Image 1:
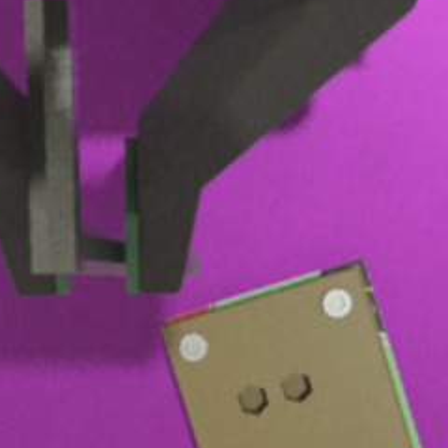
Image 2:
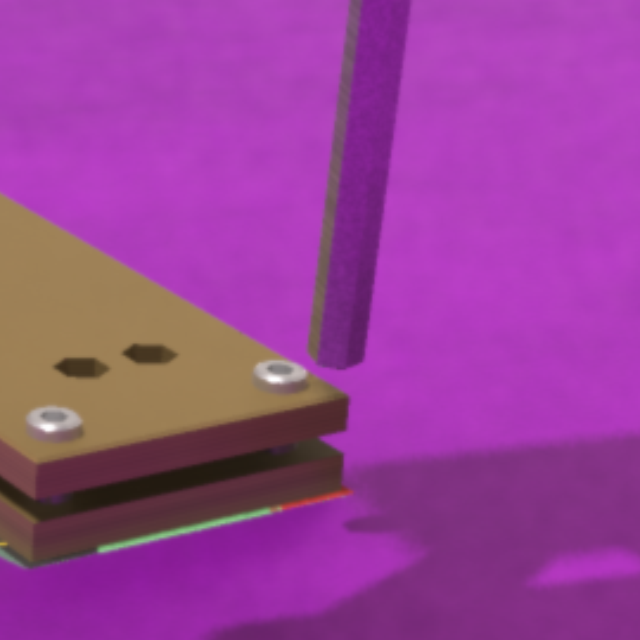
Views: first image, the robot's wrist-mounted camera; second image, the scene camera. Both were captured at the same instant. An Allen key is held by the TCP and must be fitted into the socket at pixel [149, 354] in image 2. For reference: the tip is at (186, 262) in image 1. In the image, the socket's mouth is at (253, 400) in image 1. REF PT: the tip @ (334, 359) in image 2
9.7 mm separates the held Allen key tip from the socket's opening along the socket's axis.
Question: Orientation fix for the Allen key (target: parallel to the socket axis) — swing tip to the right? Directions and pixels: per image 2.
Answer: yes
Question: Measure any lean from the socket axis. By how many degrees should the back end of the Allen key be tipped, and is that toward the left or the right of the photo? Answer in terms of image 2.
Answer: 1.7°, toward the left.
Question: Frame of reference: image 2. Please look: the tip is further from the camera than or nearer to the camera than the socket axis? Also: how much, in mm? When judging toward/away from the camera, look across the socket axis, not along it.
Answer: nearer, 21.8 mm
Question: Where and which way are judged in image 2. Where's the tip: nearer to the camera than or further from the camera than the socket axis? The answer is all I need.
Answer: nearer
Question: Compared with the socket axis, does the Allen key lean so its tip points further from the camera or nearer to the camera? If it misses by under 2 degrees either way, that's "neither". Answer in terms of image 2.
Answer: further
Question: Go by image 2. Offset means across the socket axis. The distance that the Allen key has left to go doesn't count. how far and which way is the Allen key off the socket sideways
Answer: 19.7 mm right
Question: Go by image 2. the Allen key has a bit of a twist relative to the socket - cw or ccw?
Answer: cw
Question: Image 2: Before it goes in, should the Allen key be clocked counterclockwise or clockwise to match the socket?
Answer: counterclockwise
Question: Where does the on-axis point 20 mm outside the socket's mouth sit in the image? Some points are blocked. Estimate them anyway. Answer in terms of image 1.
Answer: (239, 417)
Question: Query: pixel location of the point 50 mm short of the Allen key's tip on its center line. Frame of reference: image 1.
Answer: (119, 254)
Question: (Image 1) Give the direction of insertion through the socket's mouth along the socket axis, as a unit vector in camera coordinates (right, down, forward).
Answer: [0.16, -0.14, 0.98]
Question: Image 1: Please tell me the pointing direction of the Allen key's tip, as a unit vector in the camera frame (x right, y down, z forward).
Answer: [0.17, -0.09, 0.98]
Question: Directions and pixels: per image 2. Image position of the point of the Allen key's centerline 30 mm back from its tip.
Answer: (369, 86)
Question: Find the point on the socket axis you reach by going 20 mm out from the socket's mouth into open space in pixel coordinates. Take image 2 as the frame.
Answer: (161, 183)
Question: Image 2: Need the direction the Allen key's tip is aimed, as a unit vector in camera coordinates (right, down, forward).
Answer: [-0.05, 0.88, 0.47]
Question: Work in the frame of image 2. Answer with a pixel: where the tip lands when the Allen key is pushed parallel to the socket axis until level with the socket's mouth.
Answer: (326, 445)
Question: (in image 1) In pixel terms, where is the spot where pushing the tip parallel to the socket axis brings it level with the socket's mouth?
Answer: (195, 261)
